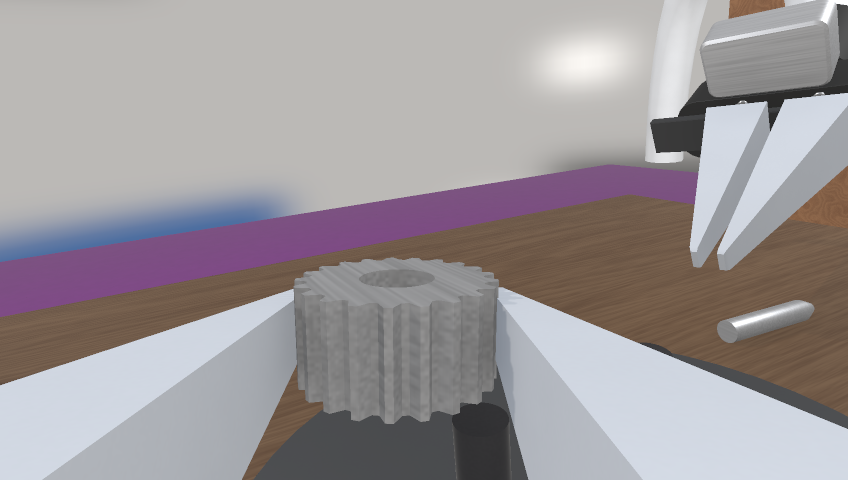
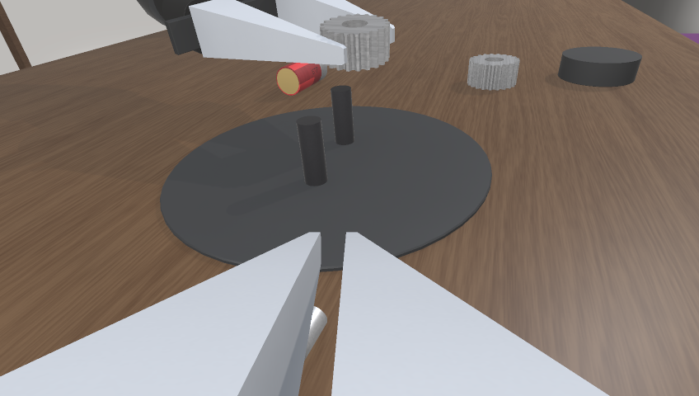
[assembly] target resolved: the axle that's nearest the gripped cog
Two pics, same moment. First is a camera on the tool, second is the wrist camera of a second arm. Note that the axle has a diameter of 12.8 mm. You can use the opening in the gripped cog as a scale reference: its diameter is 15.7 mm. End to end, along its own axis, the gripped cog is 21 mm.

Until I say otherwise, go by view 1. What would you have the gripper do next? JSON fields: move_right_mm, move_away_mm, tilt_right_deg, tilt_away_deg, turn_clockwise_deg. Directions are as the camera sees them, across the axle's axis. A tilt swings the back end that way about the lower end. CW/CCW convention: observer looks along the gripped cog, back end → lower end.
{"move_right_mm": 17.2, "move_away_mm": 1.8, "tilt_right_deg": -5, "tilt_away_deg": -5, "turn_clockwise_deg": 0}
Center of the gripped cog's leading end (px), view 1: (397, 372)
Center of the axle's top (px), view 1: (480, 418)
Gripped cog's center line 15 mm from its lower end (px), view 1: (397, 305)
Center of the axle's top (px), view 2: (340, 88)
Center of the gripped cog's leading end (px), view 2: (356, 58)
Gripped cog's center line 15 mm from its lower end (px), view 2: (355, 33)
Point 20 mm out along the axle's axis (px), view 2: (338, 54)
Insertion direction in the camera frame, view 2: [0.06, 0.84, 0.53]
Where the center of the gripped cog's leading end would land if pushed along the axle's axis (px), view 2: (357, 81)
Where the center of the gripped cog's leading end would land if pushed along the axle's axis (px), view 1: (403, 429)

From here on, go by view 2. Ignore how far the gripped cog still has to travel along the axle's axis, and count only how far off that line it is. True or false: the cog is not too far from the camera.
False

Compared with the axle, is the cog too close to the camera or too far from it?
Too far

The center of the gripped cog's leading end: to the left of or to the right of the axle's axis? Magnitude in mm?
11 mm right
